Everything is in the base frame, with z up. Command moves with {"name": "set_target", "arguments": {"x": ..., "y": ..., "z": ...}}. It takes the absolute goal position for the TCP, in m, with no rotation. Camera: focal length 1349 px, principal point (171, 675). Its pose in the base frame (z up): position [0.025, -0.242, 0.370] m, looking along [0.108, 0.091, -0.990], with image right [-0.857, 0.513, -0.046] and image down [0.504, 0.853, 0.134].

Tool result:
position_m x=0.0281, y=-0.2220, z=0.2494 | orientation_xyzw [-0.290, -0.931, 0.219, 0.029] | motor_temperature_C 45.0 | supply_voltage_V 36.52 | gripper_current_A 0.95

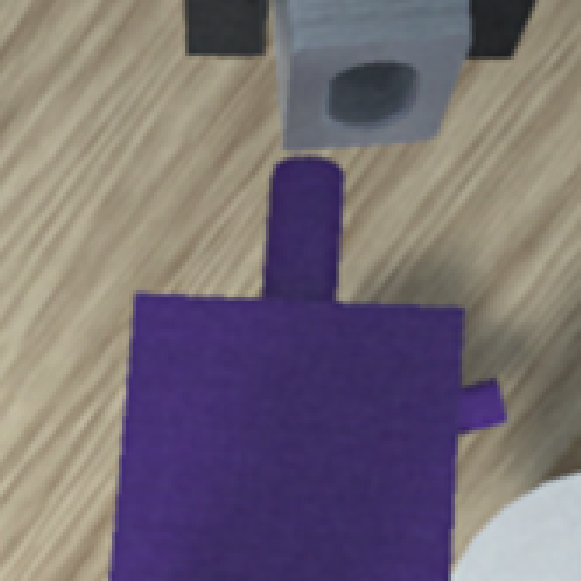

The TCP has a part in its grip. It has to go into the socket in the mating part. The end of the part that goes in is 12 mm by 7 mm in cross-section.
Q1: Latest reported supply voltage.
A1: 36.52 V
